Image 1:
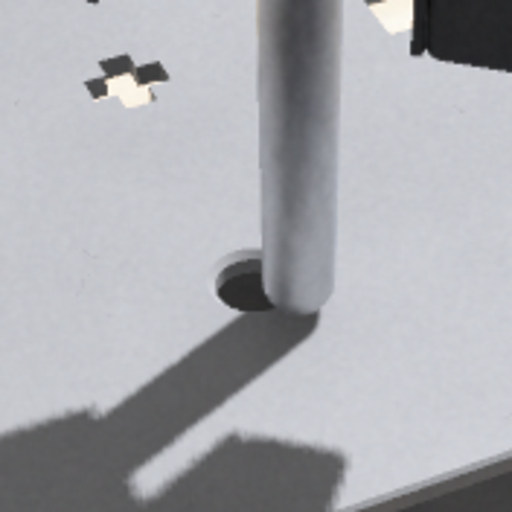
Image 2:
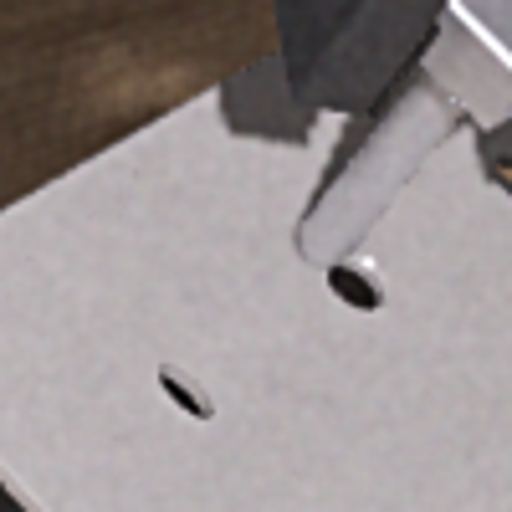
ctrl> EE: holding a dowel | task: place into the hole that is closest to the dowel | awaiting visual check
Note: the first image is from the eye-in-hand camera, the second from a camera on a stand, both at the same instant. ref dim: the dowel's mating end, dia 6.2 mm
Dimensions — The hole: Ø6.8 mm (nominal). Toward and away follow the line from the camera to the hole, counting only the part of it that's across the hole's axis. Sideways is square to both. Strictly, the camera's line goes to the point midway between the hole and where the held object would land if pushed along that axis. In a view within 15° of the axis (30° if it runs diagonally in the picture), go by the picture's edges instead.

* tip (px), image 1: (298, 306)
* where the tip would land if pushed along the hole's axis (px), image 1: (298, 307)
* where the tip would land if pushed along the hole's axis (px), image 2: (314, 256)
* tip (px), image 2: (315, 255)
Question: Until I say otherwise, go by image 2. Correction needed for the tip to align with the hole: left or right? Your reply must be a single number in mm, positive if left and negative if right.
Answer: -5.2
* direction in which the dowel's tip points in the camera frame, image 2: [-0.33, 0.62, 0.71]
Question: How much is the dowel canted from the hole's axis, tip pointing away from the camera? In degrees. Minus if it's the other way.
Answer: 0
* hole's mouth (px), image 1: (253, 279)
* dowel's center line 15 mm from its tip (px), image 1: (299, 149)
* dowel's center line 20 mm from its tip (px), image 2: (400, 145)
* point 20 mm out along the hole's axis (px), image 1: (246, 63)
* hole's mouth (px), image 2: (357, 281)
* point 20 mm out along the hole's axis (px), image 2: (443, 170)
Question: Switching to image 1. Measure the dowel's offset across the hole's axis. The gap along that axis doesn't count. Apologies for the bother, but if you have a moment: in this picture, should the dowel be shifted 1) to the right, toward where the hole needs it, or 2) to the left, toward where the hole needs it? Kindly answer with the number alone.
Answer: 2
